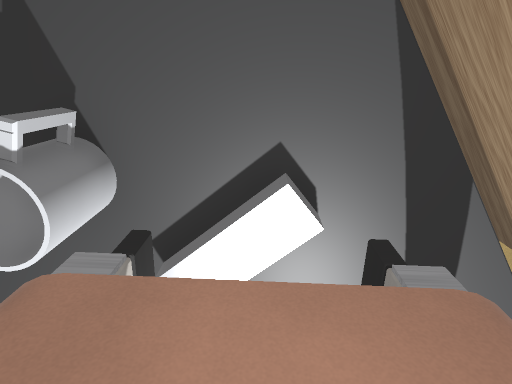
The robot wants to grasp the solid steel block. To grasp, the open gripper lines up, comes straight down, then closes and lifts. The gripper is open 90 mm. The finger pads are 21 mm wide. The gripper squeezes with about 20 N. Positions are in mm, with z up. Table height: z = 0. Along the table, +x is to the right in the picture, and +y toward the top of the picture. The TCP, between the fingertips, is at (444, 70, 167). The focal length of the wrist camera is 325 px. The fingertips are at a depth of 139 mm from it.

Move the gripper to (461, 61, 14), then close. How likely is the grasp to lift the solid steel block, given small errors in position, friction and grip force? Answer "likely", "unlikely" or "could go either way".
unlikely

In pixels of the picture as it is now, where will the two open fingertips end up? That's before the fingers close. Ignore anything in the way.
(230, 175) and (332, 179)

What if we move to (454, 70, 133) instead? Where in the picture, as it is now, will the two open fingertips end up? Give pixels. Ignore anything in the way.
(194, 222) and (365, 229)

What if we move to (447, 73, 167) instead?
(160, 247) and (372, 256)

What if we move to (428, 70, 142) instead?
(137, 229) and (316, 236)
